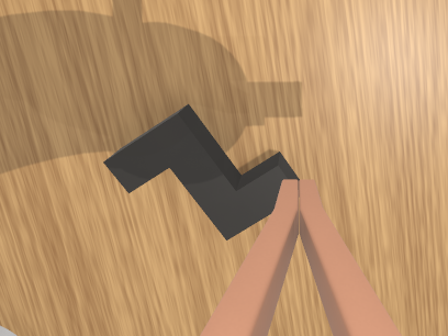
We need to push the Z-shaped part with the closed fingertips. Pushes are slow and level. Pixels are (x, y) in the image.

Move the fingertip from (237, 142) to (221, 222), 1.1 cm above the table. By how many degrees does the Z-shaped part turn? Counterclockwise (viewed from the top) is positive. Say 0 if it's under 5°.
-34
